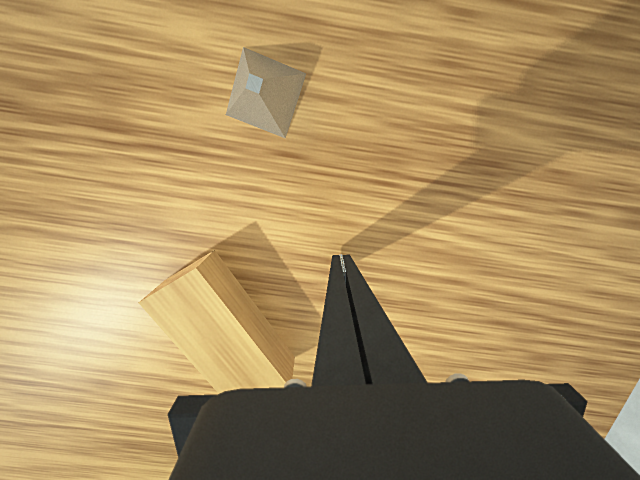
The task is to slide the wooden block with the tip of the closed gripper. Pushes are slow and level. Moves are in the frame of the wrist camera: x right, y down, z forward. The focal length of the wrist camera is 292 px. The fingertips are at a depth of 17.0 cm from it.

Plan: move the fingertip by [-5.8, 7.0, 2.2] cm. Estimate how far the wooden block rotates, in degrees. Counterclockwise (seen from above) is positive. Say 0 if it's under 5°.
-37
